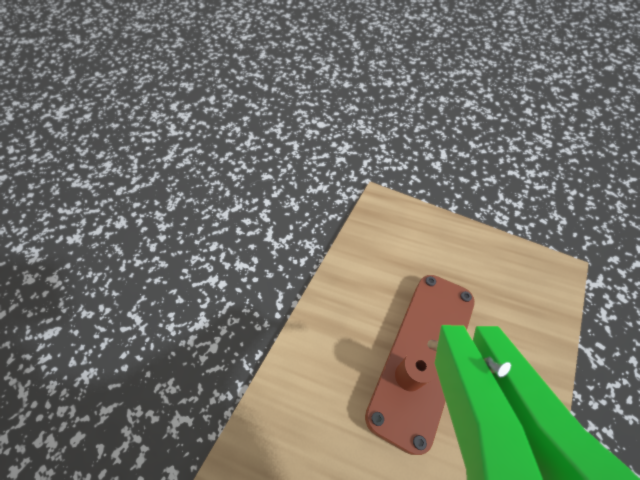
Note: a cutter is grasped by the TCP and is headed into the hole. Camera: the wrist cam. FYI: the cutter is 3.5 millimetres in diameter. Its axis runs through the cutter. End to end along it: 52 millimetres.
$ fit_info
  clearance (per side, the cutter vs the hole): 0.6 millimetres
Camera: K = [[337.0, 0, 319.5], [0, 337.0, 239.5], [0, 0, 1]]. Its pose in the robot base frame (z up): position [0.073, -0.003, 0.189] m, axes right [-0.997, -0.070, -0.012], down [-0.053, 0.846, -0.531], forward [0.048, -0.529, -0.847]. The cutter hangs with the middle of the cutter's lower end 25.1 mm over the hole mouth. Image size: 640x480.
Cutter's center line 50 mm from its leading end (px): [500, 368]
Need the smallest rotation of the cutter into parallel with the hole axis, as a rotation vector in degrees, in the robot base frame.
[21, 1, 0]
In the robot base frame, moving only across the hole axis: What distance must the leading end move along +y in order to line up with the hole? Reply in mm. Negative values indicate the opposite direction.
2
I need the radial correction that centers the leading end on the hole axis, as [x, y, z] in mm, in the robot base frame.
[-1.9, 2.0, 0.0]
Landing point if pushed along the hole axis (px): [416, 360]
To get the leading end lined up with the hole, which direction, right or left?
Right
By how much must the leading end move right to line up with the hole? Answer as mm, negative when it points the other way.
2
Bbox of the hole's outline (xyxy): [415, 359, 426, 371]
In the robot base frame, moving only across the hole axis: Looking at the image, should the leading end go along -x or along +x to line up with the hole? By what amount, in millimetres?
-x, 2 mm
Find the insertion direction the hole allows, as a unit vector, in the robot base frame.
[0.00, 0.00, -1.00]
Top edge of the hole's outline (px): [420, 359]
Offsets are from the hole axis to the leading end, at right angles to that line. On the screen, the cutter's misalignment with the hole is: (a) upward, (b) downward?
(a) upward
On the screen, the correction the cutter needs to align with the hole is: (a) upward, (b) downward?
(b) downward
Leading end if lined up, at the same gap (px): [437, 350]
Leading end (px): [432, 344]
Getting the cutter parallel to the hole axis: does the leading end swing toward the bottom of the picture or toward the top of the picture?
Down
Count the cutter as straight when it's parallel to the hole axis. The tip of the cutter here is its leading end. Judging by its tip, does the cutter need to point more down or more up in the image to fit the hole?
down
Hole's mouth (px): [421, 365]
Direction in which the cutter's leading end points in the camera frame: [0.03, 0.20, 0.98]
